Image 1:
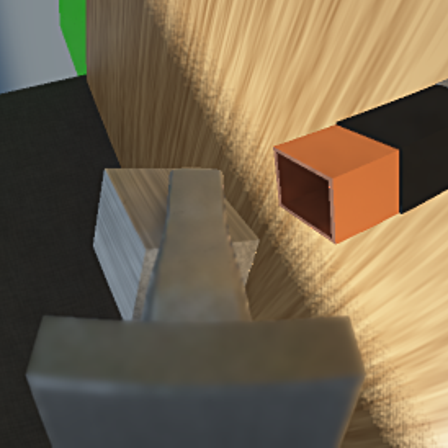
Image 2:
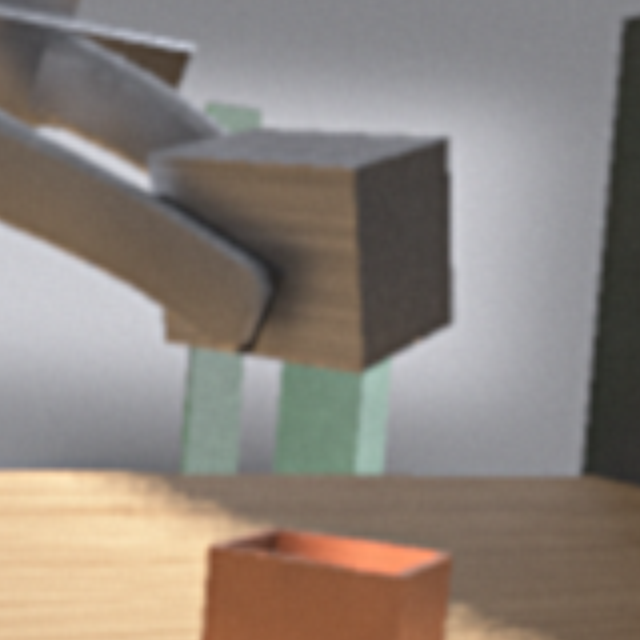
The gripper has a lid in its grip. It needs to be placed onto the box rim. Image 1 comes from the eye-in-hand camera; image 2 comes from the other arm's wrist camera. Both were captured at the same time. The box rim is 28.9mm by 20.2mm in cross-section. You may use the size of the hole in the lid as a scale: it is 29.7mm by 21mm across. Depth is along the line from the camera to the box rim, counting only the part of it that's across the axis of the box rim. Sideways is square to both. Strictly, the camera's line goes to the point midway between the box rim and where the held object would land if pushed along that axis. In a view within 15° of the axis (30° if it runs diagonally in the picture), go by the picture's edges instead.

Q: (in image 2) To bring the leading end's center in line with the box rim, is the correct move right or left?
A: right

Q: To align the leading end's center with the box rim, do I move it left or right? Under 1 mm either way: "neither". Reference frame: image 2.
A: right

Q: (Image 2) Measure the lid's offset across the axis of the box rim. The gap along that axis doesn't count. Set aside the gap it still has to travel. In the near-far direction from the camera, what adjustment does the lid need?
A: Move it nearer the camera.

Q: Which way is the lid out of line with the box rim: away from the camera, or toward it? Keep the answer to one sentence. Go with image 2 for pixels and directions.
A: It is out of line away from the camera.

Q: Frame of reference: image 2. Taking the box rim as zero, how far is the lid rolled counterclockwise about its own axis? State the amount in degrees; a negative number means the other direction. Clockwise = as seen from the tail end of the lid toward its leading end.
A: -10

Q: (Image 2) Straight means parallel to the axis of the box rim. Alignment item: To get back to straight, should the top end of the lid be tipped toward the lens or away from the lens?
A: The top end should be tipped 15° away from the lens.

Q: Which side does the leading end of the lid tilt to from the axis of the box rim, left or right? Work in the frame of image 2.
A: right

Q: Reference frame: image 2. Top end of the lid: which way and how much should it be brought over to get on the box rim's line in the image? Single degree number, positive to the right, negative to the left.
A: 7°
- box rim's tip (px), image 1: [303, 193]
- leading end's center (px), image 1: [217, 240]
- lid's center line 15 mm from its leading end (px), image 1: [161, 244]
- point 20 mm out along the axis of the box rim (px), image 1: [240, 217]
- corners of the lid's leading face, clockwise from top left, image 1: [201, 167], [260, 239], [235, 318], [184, 240]
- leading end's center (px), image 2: [310, 334]
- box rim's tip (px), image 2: [332, 549]
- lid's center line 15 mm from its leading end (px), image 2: [303, 229]
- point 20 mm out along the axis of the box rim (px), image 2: [343, 408]
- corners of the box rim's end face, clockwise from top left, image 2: [207, 545], [271, 527], [452, 554], [404, 576]
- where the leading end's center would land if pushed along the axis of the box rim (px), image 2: [294, 543]
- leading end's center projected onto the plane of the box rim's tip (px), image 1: [315, 202]

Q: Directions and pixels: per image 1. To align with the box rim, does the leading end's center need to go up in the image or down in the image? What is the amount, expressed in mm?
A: 3.5 mm up

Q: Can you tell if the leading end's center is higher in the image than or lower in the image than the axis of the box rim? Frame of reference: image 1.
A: lower
